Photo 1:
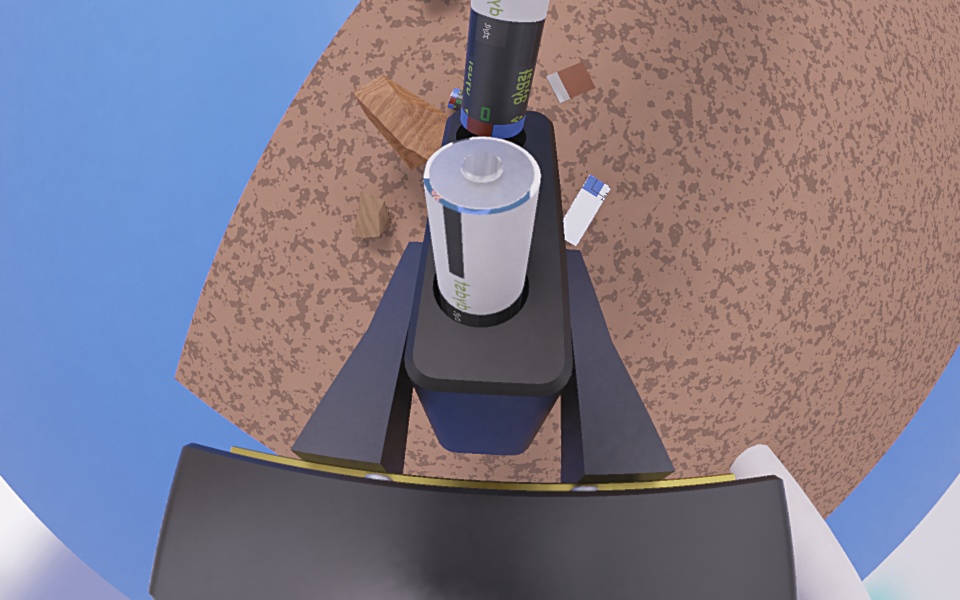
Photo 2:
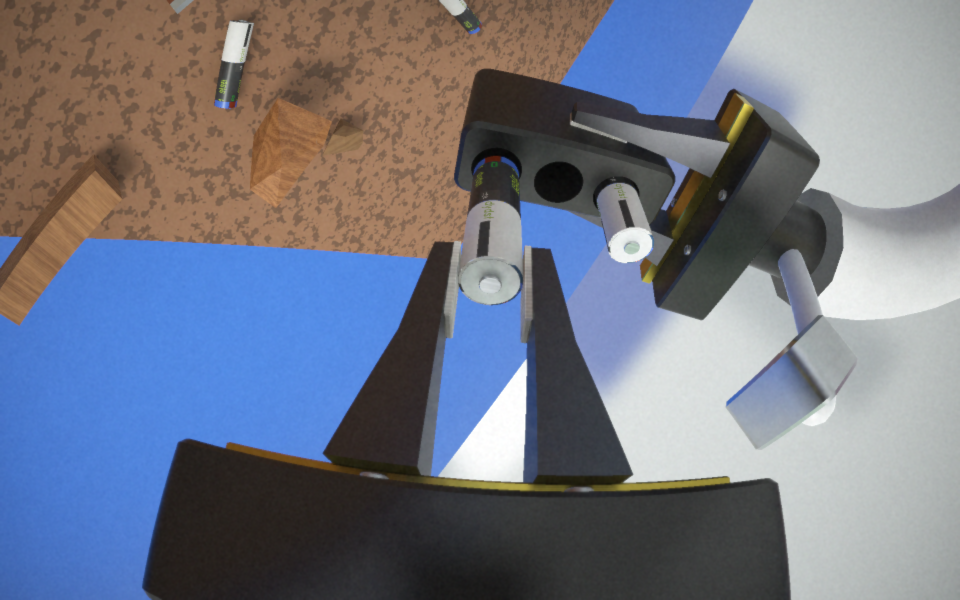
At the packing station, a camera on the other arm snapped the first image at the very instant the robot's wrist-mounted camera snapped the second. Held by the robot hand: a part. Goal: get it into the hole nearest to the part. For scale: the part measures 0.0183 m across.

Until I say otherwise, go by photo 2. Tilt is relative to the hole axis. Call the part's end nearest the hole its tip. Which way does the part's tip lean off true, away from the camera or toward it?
Away
